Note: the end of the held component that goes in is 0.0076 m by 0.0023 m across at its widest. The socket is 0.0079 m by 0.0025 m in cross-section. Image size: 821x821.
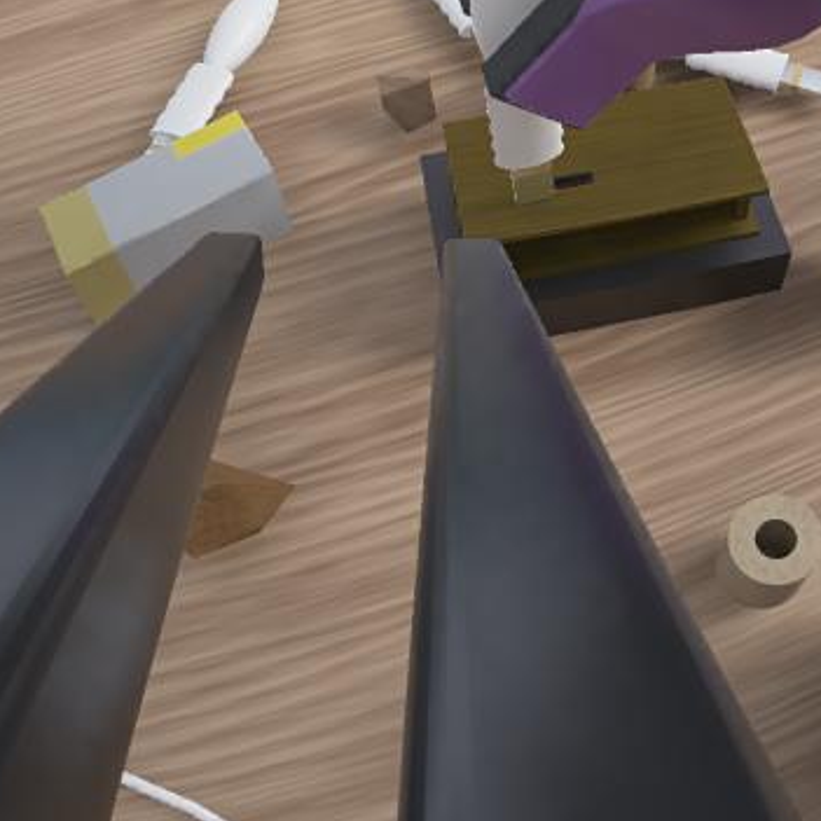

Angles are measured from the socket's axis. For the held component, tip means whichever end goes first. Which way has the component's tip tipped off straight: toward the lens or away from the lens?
Away from the lens, by 5°.
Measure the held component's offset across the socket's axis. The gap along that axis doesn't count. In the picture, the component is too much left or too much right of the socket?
Too much left
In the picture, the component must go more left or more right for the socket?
More right
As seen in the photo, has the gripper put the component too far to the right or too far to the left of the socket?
It has put it too far to the left.
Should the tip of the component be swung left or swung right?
It should be swung left.
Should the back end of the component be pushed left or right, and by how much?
Right, 2°
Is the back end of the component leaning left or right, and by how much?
Left, 2°
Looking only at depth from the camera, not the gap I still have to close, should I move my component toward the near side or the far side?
Toward the far side.
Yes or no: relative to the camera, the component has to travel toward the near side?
No
